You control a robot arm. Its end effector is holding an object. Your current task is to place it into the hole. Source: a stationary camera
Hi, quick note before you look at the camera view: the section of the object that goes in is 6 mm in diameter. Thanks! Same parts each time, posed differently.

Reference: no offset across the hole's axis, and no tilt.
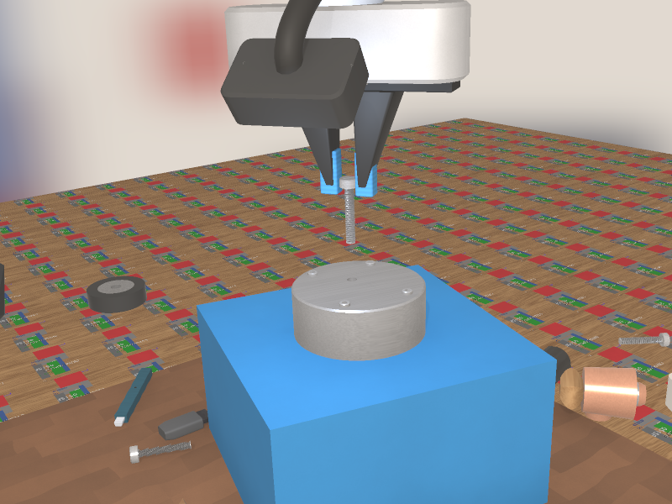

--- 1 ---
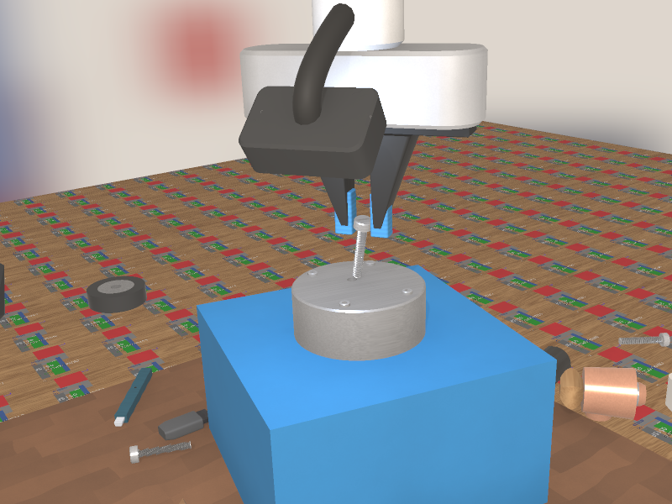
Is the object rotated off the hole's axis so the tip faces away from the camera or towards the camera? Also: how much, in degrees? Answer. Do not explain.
Away, 14°

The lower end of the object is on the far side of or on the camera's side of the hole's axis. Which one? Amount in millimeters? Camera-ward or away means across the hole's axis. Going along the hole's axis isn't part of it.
Camera's side, 1.1 mm

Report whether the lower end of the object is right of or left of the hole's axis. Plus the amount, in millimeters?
Right, 3.1 mm
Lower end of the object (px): x=356, y=275
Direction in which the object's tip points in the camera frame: [-0.09, 0.83, 0.55]
